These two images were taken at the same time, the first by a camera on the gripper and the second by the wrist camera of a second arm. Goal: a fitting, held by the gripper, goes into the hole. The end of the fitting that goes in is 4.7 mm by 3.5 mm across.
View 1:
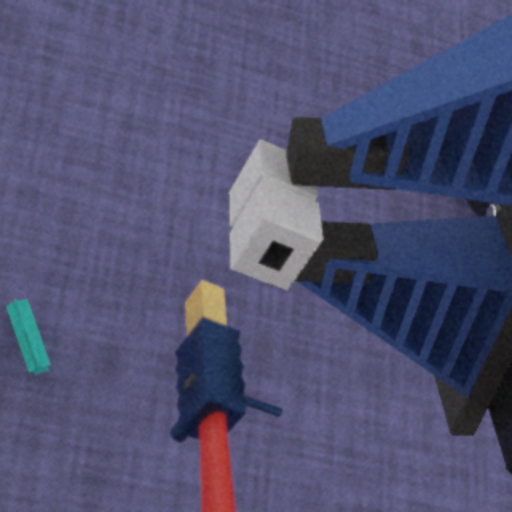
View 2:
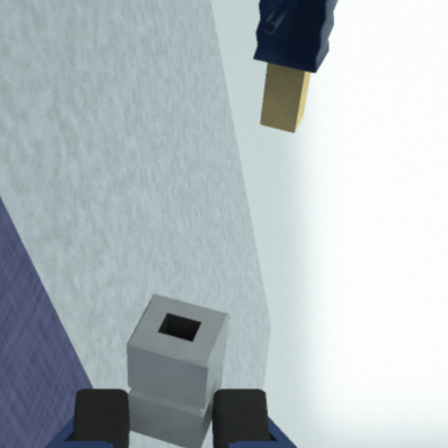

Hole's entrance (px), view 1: [276, 256]
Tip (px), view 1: [204, 294]
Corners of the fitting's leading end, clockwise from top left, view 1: [201, 278], [223, 287], [206, 309], [185, 301]
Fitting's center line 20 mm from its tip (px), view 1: [211, 403]
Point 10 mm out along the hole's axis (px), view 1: [278, 296]
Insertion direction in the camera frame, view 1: [-0.01, -0.79, 0.61]
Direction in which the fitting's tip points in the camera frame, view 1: [-0.06, -0.81, 0.59]
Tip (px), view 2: [281, 122]
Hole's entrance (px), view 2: [179, 327]
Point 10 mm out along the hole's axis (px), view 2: [182, 276]
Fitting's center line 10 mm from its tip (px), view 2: [292, 47]
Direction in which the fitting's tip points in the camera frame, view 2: [0.00, 0.62, 0.78]
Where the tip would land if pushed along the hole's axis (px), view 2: [257, 267]
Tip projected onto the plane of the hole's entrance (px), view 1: [205, 185]
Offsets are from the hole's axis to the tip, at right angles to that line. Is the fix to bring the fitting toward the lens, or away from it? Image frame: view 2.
Toward the lens, 14 mm.
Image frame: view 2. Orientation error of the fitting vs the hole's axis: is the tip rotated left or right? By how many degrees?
1° right
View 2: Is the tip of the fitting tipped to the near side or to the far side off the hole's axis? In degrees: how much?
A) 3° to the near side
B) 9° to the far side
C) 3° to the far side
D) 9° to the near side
C
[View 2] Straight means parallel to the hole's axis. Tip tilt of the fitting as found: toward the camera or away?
As found, the tip is tilted 3° away from the camera.
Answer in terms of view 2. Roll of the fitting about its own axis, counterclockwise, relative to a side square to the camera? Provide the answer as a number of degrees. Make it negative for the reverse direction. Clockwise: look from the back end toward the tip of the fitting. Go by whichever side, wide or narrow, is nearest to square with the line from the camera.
-14
